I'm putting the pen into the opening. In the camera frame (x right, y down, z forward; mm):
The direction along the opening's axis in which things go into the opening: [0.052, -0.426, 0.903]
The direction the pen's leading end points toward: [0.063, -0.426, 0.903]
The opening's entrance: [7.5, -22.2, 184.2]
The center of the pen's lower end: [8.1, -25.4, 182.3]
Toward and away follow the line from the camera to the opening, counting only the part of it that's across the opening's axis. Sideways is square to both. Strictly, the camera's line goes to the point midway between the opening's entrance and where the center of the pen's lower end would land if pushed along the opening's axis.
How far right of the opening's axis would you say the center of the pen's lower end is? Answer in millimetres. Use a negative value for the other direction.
0.5

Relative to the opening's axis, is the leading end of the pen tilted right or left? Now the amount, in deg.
1° right

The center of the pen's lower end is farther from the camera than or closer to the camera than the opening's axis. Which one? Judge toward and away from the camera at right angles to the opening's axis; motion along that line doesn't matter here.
Closer
